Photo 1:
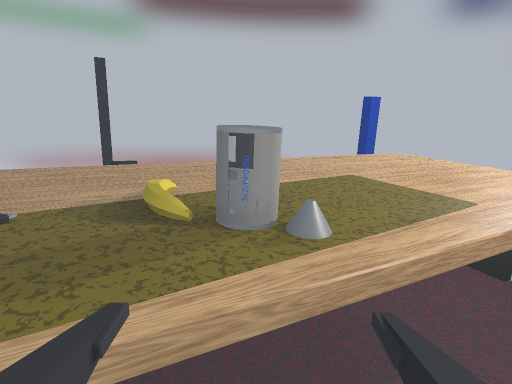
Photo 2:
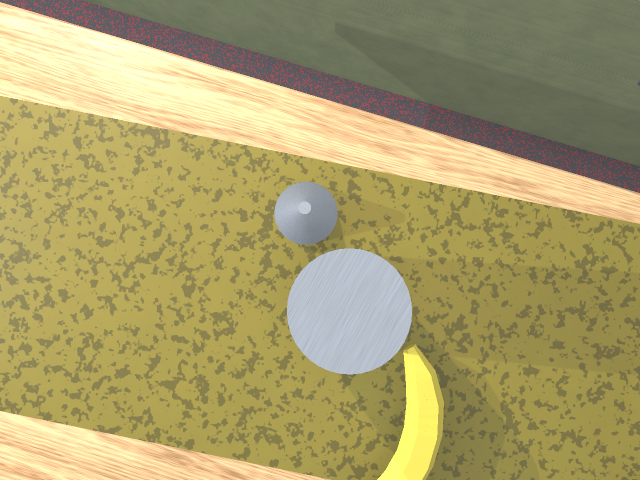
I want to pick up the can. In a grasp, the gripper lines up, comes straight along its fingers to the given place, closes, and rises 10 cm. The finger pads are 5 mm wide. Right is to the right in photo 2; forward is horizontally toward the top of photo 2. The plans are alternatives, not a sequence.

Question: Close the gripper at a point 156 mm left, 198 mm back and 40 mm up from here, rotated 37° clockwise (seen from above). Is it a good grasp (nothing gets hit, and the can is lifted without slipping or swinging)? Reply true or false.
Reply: false

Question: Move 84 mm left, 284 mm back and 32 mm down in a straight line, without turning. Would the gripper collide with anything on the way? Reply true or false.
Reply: true
